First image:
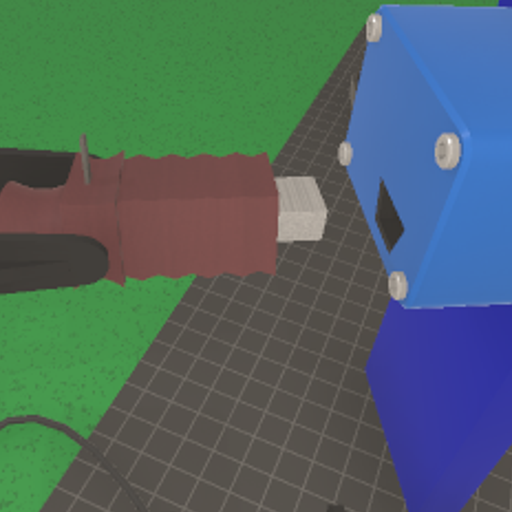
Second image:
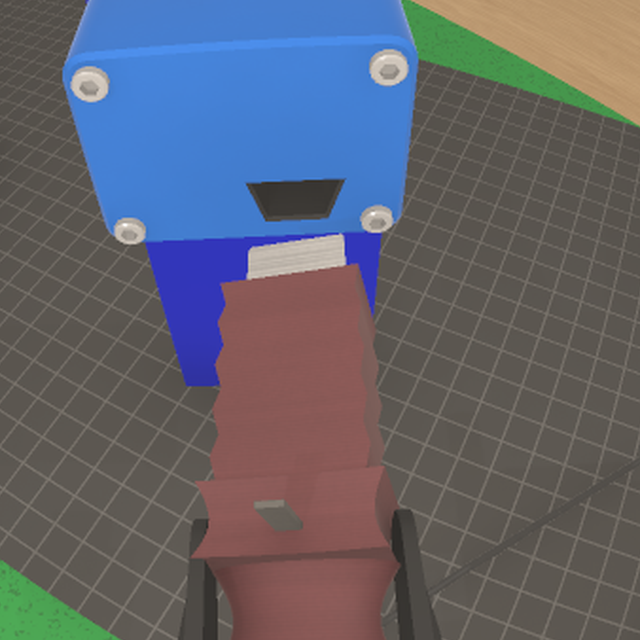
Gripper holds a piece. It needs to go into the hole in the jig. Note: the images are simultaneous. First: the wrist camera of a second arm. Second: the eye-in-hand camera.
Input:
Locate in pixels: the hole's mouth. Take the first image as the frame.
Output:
[387, 219]
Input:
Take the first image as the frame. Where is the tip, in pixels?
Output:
[318, 210]
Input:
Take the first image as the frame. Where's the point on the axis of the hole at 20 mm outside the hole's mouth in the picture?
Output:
[307, 221]
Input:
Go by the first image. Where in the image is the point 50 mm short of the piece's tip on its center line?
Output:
[104, 217]
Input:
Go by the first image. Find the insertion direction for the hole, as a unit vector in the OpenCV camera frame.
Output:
[0.99, -0.03, 0.13]
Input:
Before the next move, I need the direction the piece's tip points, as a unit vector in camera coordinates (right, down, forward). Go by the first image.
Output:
[1.00, -0.04, 0.08]
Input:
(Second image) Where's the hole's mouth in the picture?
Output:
[296, 201]
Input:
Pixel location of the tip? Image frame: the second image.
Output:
[301, 256]
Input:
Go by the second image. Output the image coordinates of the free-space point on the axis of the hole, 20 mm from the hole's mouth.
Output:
[300, 278]
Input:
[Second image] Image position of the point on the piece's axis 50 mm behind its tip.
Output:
[304, 528]
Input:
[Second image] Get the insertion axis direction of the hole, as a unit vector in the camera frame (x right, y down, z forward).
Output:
[-0.04, -0.74, 0.67]
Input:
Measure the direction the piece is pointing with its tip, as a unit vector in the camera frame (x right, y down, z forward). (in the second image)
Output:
[0.00, -0.76, 0.64]
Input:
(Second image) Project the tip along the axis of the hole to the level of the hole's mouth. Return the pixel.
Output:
[297, 187]
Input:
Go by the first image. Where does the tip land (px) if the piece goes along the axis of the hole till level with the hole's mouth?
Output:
[391, 208]
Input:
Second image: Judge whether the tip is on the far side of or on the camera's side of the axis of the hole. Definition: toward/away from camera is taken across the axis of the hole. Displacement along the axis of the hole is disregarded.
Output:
camera's side
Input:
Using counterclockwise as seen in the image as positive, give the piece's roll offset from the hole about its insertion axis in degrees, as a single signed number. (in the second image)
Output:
11.8
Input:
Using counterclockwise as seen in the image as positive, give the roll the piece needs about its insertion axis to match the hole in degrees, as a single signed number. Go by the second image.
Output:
-11.8
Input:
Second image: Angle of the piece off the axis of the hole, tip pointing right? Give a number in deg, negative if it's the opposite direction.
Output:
2.1
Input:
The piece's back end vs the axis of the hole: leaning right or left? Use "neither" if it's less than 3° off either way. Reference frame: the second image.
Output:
neither
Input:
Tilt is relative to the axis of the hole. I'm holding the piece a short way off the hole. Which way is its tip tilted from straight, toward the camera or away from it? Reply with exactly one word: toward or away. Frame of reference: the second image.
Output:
toward
